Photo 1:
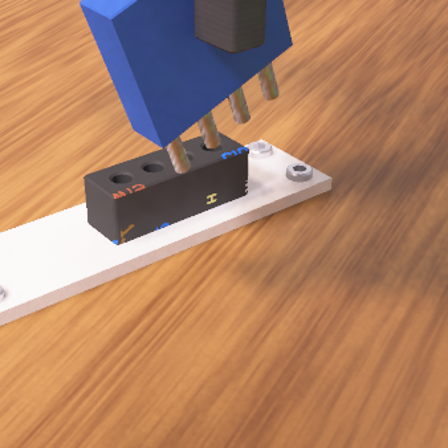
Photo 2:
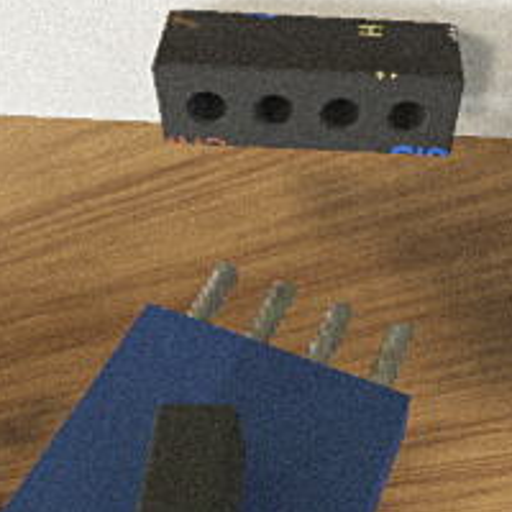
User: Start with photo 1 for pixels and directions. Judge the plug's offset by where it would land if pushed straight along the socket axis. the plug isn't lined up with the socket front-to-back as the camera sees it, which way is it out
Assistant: forward, toward the camera
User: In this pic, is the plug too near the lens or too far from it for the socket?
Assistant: Too near
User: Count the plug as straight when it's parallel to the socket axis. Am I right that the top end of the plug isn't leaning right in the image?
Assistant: Yes
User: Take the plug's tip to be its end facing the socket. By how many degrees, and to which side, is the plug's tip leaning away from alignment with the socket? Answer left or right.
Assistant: 15 degrees, right
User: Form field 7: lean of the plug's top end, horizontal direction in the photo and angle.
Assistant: Left, 15°
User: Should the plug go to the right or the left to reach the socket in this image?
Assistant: The left
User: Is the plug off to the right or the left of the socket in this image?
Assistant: The right
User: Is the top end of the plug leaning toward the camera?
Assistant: Yes
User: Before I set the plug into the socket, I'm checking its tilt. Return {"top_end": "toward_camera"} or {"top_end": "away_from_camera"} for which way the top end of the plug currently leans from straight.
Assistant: {"top_end": "toward_camera"}
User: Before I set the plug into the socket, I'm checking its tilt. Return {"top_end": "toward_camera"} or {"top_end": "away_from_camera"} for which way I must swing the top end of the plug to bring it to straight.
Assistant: {"top_end": "away_from_camera"}
